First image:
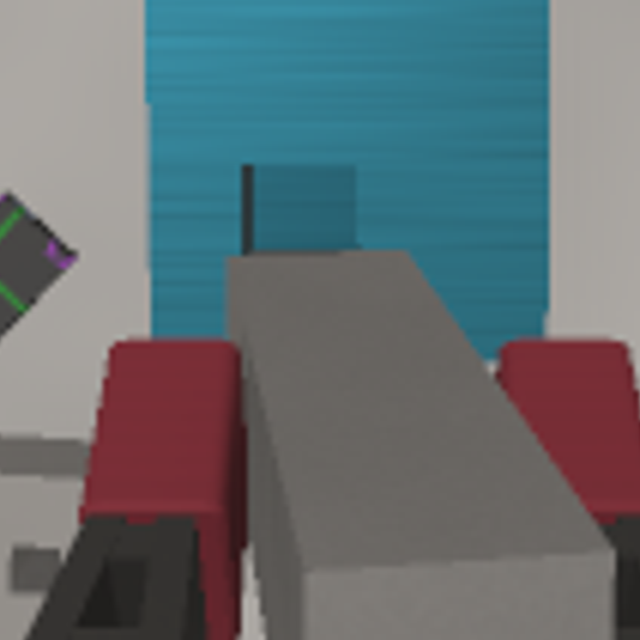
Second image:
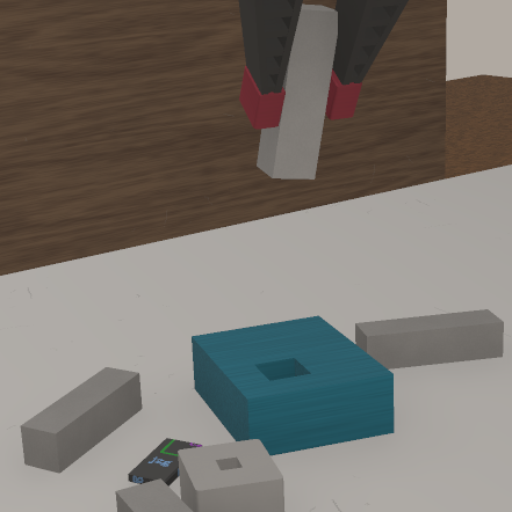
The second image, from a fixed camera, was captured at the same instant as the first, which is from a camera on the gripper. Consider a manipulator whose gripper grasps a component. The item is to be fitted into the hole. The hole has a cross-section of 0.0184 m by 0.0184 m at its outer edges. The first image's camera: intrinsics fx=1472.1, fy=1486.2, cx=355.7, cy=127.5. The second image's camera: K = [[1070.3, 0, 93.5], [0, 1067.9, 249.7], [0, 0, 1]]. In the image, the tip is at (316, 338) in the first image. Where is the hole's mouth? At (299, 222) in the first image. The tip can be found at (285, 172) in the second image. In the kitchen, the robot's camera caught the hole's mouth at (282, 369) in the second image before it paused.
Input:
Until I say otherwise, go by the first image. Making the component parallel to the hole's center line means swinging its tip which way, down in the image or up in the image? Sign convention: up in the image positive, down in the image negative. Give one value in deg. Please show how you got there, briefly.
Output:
Tip at (316, 338)
50 mm back along its center line: (407, 574)
If it were straight, that would be at (296, 516)
The difference has a component of 62.4 px down in the image
At about 14.37 px/mm, that's 62.4 / 14.37 = 4.3 mm
Its tail end leans asin(4.3 / 50) = 5° that way, so its tip points up in the image
So: -5
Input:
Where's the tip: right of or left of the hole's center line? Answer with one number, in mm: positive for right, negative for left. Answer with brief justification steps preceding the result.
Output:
Tip at (316, 338), hole at (299, 222)
Gap along the axis ≈ 84.9 mm
Pushed straight in, it lands at (330, 210)
Its miss has a component of 31.4 px right
Scale that way ≈ 6.29 px/mm
Offset = 31.4 / 6.29 = 5.0 mm
So: 5.0
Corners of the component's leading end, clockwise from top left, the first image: (226, 255), (405, 249), (402, 419), (228, 428)
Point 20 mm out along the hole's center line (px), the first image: (294, 244)
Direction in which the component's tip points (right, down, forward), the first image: [-0.15, -0.18, 0.97]
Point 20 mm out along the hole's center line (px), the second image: (280, 325)
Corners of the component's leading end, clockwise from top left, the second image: (256, 165), (297, 166), (314, 179), (272, 178)
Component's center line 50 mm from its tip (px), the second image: (303, 49)
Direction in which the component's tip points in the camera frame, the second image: [-0.08, 0.94, 0.34]
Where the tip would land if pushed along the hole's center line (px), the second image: (291, 365)
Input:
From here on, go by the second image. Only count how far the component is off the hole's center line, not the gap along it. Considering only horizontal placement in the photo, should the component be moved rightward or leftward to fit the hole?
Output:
It should be moved leftward.
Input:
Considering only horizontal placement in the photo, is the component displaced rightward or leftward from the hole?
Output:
It's displaced rightward.
